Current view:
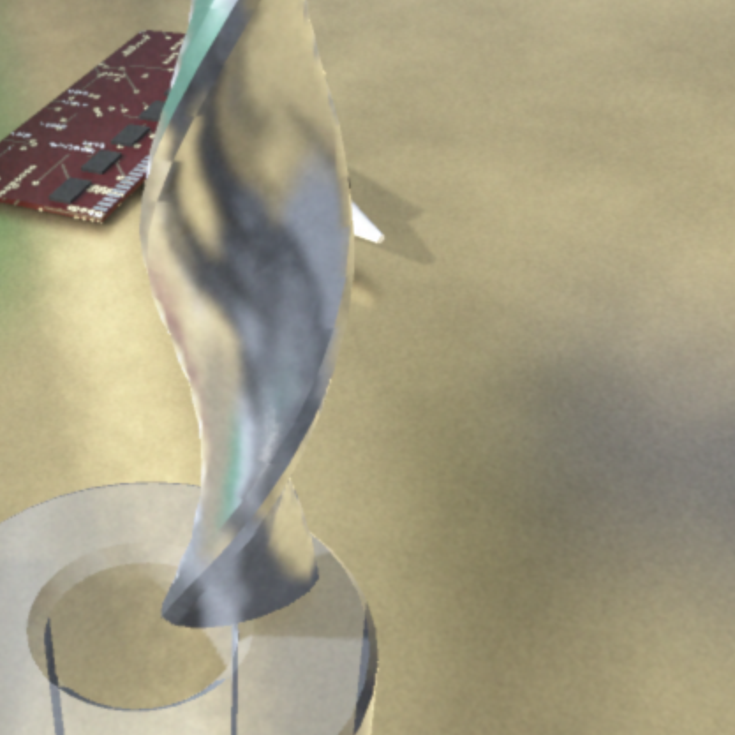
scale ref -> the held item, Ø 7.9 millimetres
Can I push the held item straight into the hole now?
Not yet. Move the held item 5 mm to the left and 1 mm nearer to the camera. Then push it straight in.
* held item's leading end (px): (241, 591)
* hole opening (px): (140, 617)
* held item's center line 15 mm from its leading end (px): (245, 292)
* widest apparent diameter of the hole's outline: 196 px
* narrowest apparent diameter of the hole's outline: 144 px
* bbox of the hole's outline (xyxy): [42, 551, 238, 696]
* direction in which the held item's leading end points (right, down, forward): [0.03, 0.89, 0.46]
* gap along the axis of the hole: 0 mm
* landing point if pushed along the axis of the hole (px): (241, 597)
